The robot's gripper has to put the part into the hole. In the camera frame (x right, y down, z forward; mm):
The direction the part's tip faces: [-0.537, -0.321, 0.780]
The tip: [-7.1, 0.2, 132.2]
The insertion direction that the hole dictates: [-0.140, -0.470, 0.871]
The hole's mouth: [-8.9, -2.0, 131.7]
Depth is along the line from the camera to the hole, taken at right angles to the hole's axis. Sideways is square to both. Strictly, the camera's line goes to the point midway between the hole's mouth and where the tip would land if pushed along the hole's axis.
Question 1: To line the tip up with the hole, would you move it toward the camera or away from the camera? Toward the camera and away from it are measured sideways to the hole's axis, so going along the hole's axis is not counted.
Toward

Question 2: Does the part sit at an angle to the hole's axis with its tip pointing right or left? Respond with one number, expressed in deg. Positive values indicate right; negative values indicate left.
-25

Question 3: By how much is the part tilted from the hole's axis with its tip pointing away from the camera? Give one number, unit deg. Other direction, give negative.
2

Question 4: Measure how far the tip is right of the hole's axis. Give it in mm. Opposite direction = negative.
1.4
